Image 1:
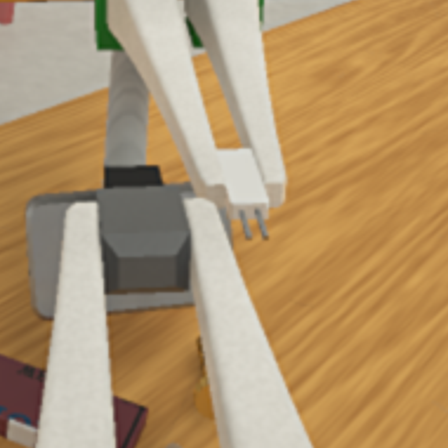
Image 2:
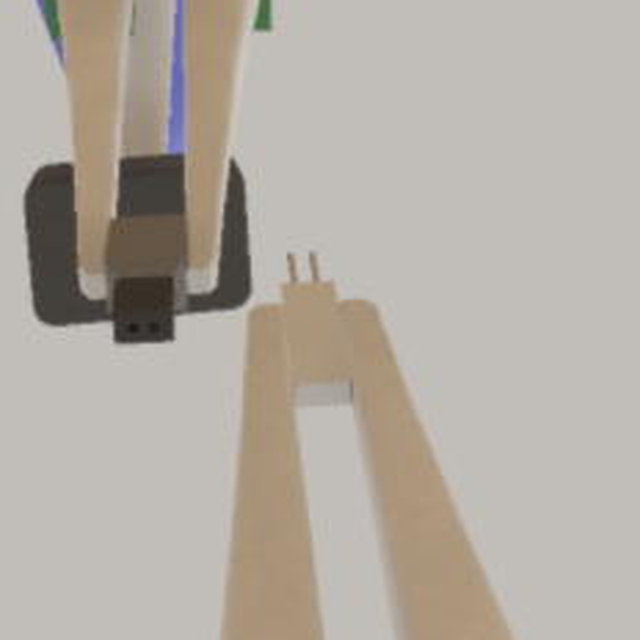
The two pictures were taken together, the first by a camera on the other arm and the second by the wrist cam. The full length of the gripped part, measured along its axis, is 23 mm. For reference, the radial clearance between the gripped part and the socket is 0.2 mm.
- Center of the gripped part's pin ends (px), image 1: (257, 238)
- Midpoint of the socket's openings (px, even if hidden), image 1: (131, 181)
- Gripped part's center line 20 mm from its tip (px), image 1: (235, 167)
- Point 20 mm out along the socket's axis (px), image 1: (121, 125)
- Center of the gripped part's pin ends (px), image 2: (301, 254)
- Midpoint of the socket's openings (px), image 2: (143, 328)
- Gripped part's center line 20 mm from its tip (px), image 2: (319, 373)
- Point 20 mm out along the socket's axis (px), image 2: (135, 432)
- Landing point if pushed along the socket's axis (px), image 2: (297, 230)
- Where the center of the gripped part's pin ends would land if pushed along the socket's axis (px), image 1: (265, 258)
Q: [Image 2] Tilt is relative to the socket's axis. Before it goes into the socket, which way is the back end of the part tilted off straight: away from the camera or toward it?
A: The back end is tilted 7° away from the camera.
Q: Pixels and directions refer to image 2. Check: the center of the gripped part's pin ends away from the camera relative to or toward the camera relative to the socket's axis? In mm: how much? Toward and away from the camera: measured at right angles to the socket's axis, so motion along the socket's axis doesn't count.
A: Toward, 13.1 mm
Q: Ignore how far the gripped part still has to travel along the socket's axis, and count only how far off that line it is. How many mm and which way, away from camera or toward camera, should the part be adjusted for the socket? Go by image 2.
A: 13.1 mm away from the camera.
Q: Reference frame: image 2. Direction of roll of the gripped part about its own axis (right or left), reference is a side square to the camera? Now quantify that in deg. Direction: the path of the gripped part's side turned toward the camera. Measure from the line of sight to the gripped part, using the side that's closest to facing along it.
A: Hard to tell from this view: somewhere between 2° left and 27° right. I'd look again from closer, or from another side.
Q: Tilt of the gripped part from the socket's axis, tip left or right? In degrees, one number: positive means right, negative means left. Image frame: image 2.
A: 0
